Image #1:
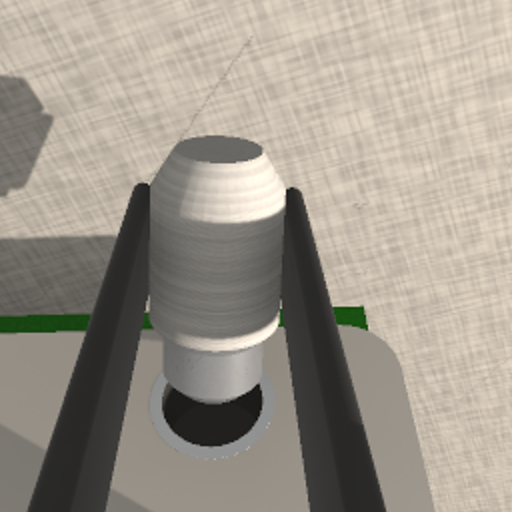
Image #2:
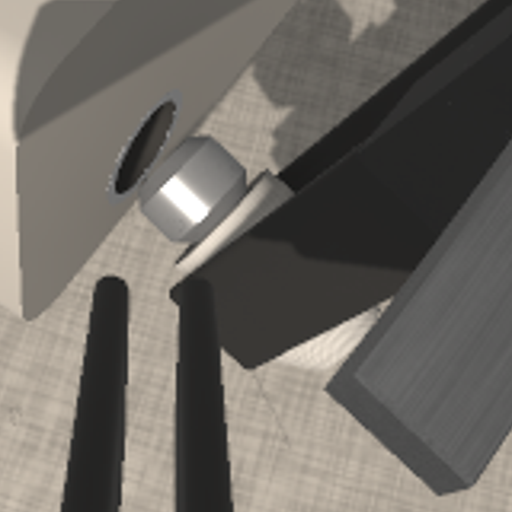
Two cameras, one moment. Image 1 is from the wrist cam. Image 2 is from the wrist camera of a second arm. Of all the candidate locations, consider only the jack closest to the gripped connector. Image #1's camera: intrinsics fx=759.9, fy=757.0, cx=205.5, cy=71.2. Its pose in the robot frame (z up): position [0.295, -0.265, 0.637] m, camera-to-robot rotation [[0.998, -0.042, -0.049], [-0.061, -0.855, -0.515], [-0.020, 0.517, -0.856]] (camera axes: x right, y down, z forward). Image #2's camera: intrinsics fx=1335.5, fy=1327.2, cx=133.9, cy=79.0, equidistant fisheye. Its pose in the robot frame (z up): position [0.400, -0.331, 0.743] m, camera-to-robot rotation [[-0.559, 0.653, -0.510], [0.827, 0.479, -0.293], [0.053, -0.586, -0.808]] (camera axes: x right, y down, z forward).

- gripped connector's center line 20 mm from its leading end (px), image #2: (245, 240)
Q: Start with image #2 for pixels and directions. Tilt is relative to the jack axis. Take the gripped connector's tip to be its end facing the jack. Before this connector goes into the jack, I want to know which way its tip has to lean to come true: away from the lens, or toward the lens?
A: Away from the lens
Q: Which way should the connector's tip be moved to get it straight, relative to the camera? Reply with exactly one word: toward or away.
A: away
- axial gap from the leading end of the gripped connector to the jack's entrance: 4.0 mm
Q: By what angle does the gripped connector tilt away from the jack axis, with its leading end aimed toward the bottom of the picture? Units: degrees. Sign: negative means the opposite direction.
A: -13.1
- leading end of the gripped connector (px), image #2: (163, 162)
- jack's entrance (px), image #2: (145, 147)
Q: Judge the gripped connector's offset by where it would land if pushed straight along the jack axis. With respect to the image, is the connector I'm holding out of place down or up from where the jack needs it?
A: down
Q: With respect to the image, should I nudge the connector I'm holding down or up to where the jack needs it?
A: up
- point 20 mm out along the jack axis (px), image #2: (241, 204)
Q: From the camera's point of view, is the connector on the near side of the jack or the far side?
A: The far side.
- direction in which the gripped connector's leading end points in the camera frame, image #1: [-0.02, 0.98, 0.21]
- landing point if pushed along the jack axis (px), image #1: (213, 395)
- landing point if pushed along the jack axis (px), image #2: (144, 151)
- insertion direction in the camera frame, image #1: [0.06, 0.85, 0.52]
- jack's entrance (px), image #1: (212, 399)
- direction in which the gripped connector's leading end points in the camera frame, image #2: [-0.72, -0.69, 0.05]
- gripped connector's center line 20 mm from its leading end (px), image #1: (214, 284)
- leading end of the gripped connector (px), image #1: (211, 381)
